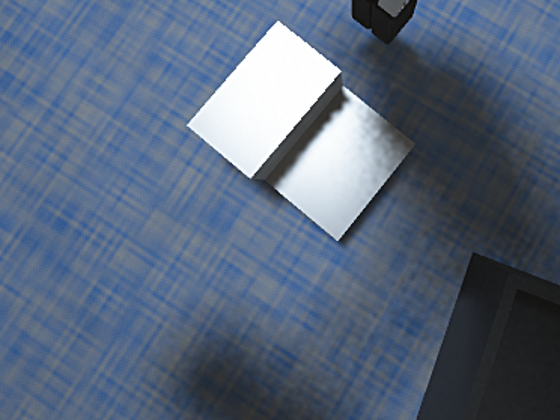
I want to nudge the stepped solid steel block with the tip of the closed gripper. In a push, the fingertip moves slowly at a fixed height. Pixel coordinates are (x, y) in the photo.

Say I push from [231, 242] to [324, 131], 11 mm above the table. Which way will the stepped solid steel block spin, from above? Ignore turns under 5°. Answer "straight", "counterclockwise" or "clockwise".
counterclockwise
